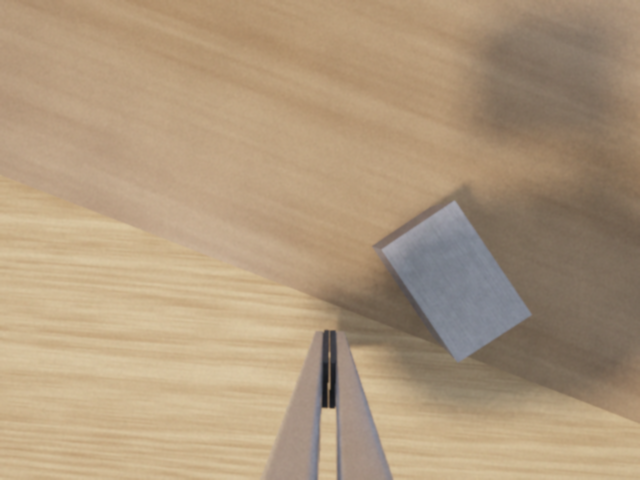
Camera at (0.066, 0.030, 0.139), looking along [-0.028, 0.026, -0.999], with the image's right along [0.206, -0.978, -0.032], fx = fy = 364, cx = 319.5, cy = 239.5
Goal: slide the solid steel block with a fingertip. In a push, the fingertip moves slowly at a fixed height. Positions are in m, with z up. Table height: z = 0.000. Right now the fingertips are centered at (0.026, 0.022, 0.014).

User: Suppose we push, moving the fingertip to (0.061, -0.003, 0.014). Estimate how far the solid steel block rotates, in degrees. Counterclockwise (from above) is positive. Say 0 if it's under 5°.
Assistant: -32

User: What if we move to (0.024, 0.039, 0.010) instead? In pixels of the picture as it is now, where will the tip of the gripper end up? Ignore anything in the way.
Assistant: (282, 341)
